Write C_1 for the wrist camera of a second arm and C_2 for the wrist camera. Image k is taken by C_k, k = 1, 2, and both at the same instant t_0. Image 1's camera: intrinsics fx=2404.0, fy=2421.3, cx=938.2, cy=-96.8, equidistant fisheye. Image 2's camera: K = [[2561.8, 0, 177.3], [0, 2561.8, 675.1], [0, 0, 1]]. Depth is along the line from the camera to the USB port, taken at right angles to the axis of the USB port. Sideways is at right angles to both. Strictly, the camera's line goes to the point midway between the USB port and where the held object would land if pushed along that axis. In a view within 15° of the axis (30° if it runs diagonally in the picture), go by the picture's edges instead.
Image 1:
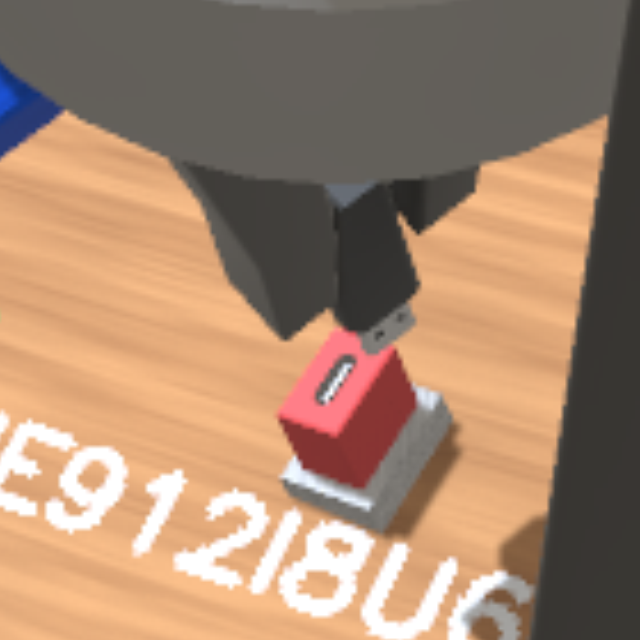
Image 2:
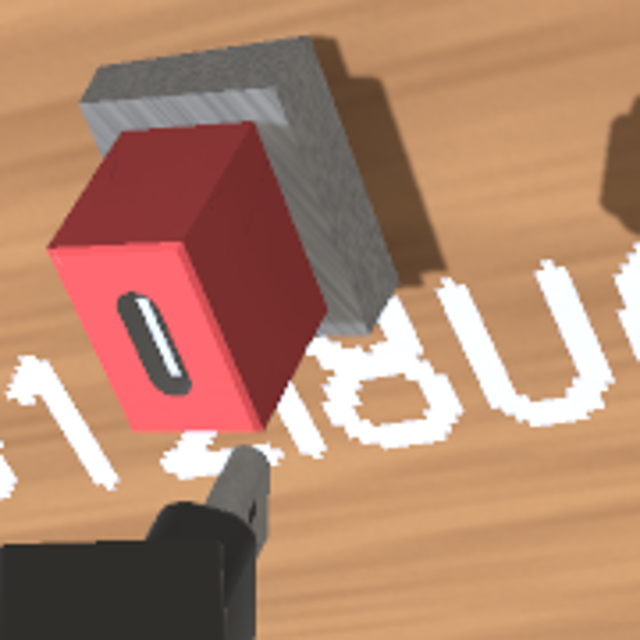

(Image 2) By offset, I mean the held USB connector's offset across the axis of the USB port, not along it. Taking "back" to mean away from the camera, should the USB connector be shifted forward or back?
back
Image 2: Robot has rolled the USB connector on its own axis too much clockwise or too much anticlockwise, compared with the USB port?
clockwise
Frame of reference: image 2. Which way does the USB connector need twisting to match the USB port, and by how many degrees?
Counterclockwise, 20°
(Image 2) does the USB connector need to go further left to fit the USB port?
yes
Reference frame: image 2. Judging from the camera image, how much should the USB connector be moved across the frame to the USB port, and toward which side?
9.8 mm toward the left
